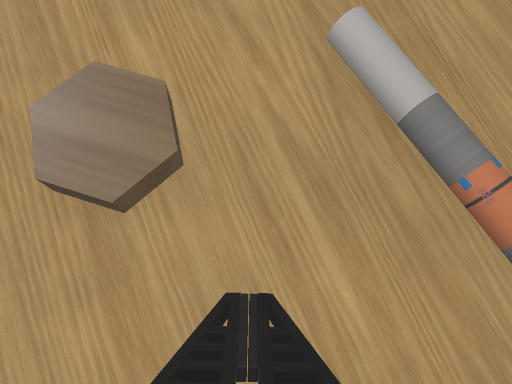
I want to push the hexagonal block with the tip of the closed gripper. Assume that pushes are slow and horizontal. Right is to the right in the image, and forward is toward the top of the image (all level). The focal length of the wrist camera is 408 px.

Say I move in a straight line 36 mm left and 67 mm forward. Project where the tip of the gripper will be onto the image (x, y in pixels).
(145, 95)

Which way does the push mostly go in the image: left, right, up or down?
up

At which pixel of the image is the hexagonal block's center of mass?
(109, 136)

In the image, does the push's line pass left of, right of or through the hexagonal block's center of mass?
Right of it

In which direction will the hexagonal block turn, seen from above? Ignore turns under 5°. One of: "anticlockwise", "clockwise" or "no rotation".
anticlockwise

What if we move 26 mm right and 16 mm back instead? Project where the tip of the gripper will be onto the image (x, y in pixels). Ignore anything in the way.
(341, 356)

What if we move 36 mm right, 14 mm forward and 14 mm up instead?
(379, 246)

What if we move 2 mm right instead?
(256, 299)
